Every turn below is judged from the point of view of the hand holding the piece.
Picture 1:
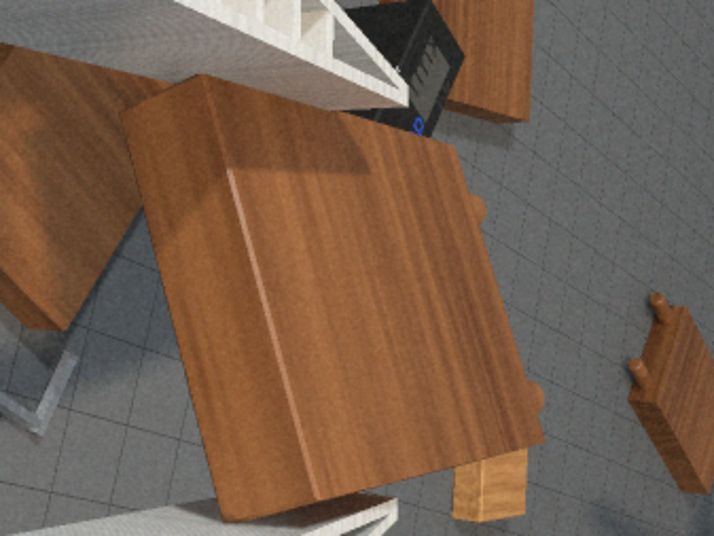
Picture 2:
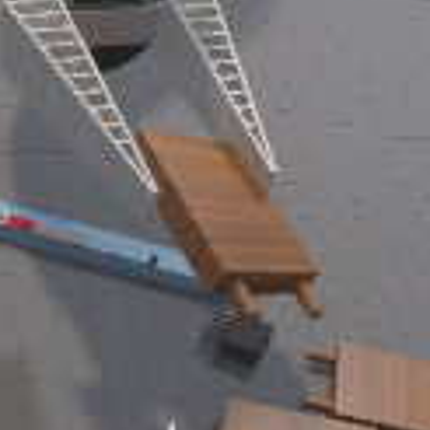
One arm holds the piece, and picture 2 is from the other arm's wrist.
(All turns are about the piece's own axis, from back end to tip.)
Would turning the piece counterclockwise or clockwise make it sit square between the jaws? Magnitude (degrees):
Clockwise, 19°

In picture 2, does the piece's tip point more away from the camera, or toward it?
Toward

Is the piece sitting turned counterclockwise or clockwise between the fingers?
Counterclockwise
